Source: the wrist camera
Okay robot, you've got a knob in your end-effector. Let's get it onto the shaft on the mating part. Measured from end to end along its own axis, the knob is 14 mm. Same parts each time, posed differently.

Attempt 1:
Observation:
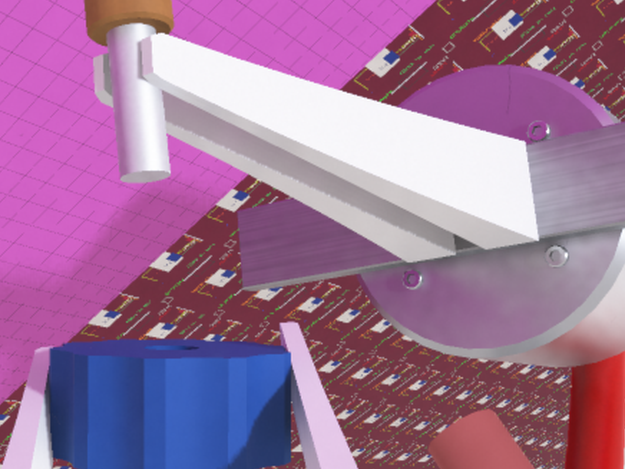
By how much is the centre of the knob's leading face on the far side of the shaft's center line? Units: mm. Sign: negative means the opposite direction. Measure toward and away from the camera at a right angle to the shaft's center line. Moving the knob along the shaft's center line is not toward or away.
-2
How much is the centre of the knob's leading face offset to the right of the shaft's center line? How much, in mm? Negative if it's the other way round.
1
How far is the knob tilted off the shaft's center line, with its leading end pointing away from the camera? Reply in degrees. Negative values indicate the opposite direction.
-8
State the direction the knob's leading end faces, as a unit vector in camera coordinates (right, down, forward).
[0.01, -1.00, 0.03]

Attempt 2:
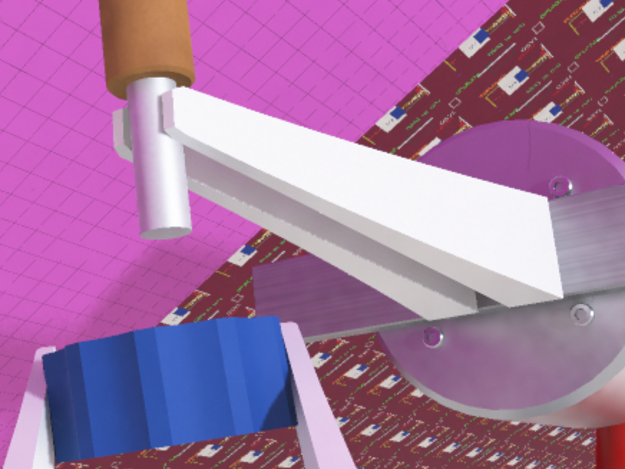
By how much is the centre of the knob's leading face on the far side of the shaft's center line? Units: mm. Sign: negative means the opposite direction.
1
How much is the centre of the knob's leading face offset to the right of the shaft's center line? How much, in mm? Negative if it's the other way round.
-2
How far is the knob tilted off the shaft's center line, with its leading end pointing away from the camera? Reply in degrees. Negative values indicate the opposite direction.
-2
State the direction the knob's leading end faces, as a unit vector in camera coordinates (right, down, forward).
[-0.15, -0.97, 0.20]

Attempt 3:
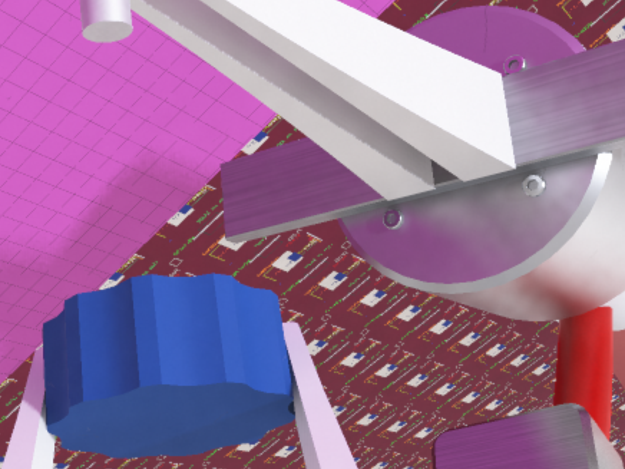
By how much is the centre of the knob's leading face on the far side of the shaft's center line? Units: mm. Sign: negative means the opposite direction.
3
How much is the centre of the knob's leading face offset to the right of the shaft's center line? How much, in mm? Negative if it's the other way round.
4
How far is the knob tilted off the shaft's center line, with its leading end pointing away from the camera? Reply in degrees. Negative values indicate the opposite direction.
14
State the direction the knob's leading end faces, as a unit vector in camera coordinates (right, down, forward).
[-0.08, -0.89, 0.46]

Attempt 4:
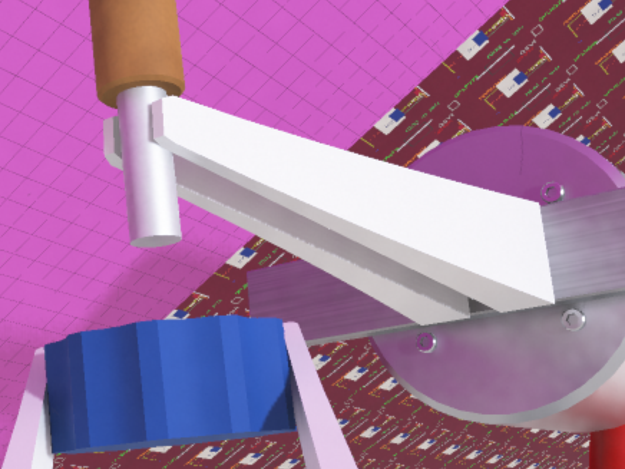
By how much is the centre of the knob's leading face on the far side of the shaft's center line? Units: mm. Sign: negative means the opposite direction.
0
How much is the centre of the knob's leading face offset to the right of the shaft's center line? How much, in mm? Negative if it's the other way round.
0
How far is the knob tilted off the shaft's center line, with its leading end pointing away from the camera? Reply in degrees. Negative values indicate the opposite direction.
0
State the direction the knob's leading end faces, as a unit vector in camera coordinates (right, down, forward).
[-0.09, -0.97, 0.23]

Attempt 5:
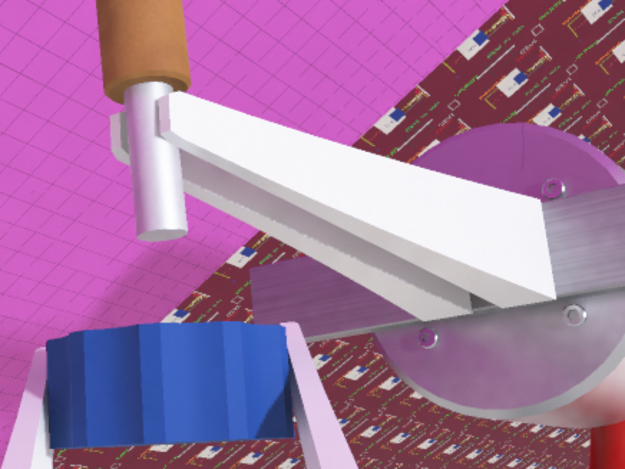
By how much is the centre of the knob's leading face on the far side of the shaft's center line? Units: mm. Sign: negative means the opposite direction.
-1
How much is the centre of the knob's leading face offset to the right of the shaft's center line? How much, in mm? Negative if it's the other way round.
-1
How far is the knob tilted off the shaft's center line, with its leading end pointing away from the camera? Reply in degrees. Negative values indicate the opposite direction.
-1
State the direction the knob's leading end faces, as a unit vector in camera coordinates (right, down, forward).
[-0.05, -0.98, 0.21]

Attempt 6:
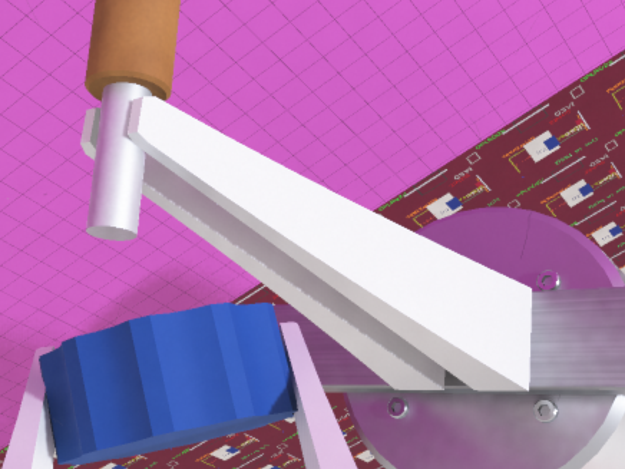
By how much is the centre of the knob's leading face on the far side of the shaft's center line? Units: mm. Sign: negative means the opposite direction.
-2
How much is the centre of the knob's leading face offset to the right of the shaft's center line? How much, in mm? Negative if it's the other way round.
8
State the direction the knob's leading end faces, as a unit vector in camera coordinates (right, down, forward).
[-0.21, -0.94, 0.26]

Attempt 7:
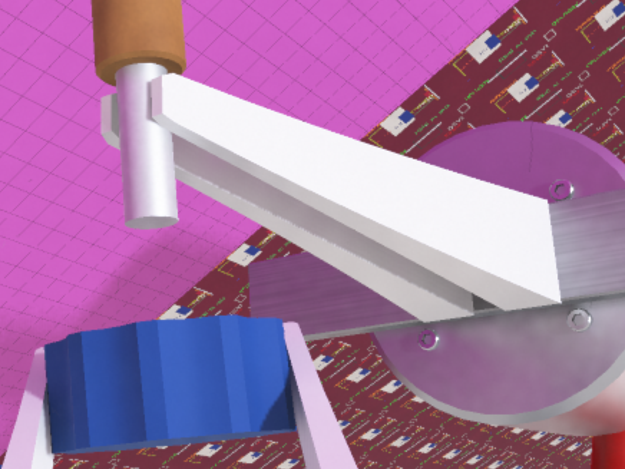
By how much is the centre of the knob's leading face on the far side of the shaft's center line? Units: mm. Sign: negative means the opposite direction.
4
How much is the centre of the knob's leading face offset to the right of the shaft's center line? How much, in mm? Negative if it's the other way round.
1
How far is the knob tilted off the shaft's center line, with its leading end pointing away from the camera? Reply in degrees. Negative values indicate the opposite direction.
0
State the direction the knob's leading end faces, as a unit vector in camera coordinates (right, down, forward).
[-0.09, -0.97, 0.23]

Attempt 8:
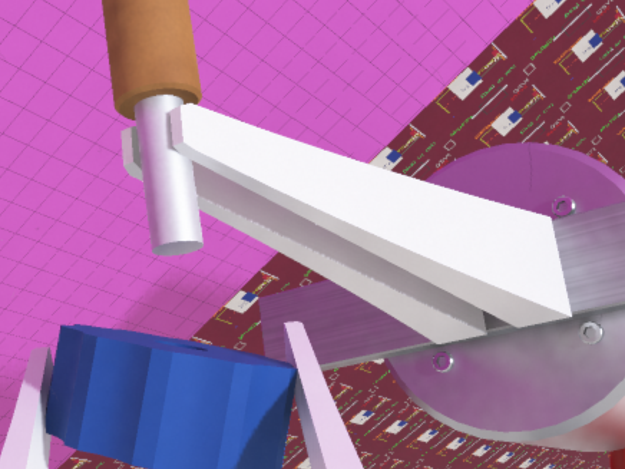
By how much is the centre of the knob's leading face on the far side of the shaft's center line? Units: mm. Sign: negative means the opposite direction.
0
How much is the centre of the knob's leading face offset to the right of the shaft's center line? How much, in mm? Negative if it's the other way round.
-1
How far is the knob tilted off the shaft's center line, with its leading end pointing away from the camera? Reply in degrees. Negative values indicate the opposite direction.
-13
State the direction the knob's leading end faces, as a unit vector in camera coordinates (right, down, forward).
[0.17, -0.98, 0.04]
